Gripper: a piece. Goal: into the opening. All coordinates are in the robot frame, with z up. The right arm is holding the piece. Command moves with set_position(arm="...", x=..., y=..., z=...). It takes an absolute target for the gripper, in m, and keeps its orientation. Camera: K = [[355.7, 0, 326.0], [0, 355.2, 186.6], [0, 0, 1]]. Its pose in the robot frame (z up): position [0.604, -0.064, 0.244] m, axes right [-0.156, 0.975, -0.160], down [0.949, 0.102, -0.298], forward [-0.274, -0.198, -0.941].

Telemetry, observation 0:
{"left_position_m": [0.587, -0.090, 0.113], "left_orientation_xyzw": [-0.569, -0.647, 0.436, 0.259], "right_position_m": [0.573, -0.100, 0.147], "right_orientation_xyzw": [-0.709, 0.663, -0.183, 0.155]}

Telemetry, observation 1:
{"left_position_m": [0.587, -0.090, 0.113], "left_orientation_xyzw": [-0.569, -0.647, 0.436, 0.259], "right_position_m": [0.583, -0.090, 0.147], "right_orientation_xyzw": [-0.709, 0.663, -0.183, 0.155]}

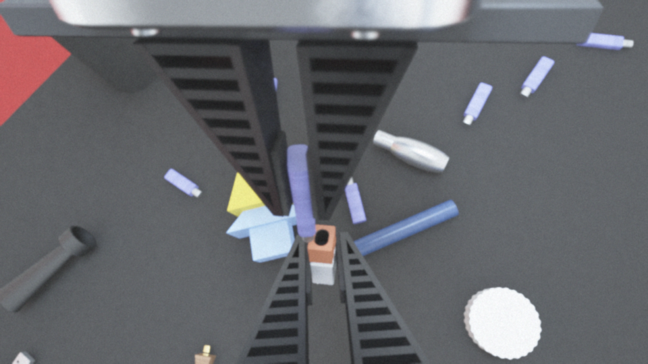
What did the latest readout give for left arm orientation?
[-0.569, -0.647, 0.436, 0.259]

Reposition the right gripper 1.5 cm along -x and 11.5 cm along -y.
set_position(arm="right", x=0.568, y=-0.205, z=0.147)

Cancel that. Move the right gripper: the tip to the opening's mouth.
set_position(arm="right", x=0.583, y=-0.085, z=0.146)
